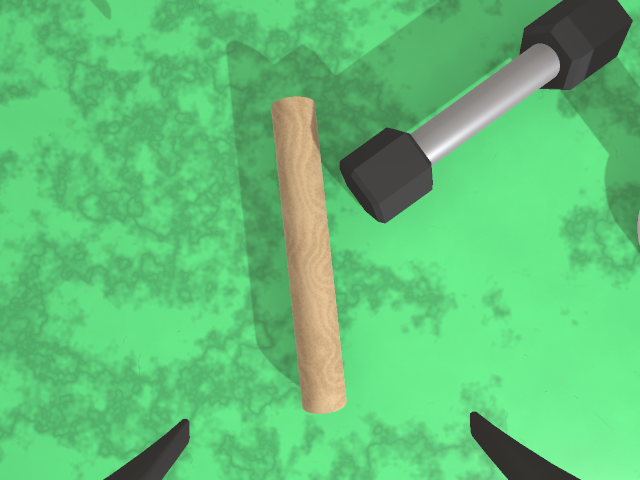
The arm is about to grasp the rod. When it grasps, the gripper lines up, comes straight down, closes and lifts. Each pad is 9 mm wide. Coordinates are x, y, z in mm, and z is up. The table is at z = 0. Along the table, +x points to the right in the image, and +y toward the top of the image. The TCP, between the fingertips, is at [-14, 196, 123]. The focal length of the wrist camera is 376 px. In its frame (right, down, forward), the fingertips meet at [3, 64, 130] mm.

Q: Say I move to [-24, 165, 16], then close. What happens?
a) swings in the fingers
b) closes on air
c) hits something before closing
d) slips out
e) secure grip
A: e
